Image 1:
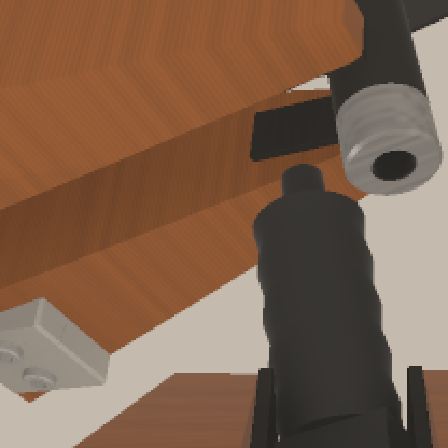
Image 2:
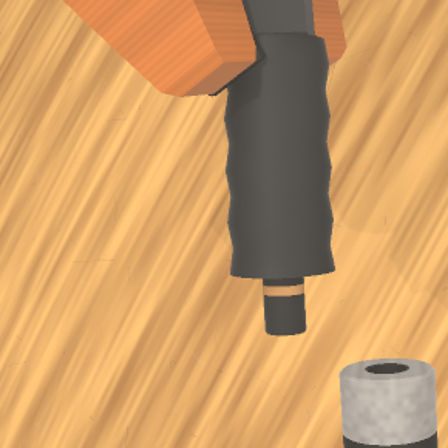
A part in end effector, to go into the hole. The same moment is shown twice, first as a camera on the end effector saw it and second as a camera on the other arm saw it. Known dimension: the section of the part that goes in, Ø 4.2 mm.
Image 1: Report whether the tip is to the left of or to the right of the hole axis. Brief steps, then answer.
Tip at (301, 177), hole at (394, 165)
Gap along the axis ≈ 5.8 mm
Pushed straight in, it lands at (295, 133)
Its miss has a component of 91.3 px to the left
Scale that way ≈ 9.7 px/mm
Offset = 91.3 / 9.7 = 9.4 mm
Answer: Left

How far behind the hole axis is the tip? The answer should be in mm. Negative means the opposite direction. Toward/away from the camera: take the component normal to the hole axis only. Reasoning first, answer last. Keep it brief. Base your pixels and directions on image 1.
Image 1: tip at (301, 177), hole at (394, 165)
Image 2: tip at (285, 331), hole at (387, 368)
Let g be the gap along the axis, d the offset away from image 1's camera, and s the offset to the right in image 1
s ≈ -9.4 mm
In image 1 it looks -0.8 mm out along the axis: 0.76 g + 0.64 d + 0.03 s = -0.8
In image 2 it looks -10.0 mm across the axis (right is positive): 0.96 d + 0.29 s = -10.0
Solving: g = 5.7 mm, d = -7.6 mm
Answer: -7.6

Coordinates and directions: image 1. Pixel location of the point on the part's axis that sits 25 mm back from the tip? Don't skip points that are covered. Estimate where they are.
(336, 400)

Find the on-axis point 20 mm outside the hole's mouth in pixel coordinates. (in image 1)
(429, 322)

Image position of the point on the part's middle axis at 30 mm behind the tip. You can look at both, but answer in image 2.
(275, 31)

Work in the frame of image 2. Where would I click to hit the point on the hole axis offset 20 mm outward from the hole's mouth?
(380, 185)

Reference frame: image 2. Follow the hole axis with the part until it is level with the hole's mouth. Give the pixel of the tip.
(289, 387)
